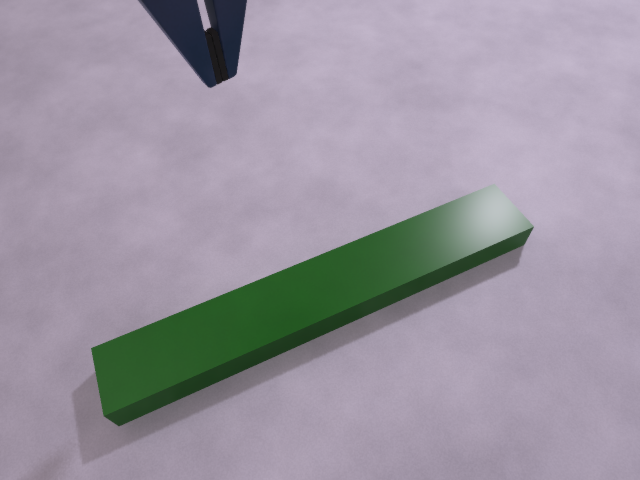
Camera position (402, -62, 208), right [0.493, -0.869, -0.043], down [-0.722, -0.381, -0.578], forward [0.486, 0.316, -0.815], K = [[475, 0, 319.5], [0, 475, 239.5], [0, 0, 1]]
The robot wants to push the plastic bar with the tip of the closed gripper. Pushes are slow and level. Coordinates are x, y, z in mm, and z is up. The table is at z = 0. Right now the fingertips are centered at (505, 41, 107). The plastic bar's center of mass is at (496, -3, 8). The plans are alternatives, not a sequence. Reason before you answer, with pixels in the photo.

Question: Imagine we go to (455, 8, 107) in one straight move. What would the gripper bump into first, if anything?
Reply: Path of the gripper's tip: (220, 80) to (209, 216)
Height above the table: 107 mm to 107 mm
Nothing is in the way.
Answer: Nothing

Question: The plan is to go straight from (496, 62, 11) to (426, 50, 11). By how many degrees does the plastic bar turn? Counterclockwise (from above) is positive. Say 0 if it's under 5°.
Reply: Center of mass: (326, 292)
Path: (217, 237) to (143, 363)
Looking along the push, its line passes 64 mm right of the center of mass.
Pushing on the right turns it counterclockwise.
Answer: 7
